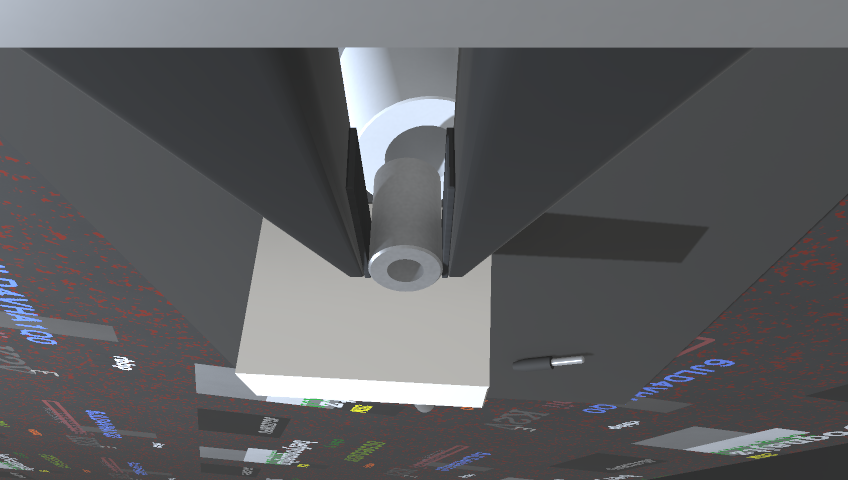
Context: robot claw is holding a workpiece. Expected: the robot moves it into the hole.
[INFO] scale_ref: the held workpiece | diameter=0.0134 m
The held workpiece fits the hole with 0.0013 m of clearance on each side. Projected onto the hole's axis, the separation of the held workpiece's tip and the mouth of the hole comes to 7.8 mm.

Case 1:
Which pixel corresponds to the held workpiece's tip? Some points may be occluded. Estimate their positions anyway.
x=407, y=182

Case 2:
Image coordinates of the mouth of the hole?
x=422, y=155

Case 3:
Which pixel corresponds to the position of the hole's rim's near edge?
x=415, y=126

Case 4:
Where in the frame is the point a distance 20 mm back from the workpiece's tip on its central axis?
x=405, y=260

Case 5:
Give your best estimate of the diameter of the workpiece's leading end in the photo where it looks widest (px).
67 px

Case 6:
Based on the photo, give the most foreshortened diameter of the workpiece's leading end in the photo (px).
47 px

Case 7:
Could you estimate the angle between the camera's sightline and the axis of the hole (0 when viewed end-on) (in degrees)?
43 deg

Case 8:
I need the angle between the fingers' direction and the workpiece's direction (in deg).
74 deg

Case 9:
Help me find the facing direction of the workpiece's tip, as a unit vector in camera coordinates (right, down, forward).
[0.00, -0.76, 0.65]

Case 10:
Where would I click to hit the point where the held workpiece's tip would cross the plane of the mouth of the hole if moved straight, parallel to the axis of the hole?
x=401, y=156

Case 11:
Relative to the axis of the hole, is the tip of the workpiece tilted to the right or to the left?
right

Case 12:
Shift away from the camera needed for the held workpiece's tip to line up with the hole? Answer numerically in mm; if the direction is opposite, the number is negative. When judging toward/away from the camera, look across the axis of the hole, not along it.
1

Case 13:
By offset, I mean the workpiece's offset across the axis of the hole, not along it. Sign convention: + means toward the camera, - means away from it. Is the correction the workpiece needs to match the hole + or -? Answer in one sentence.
The correction is -.
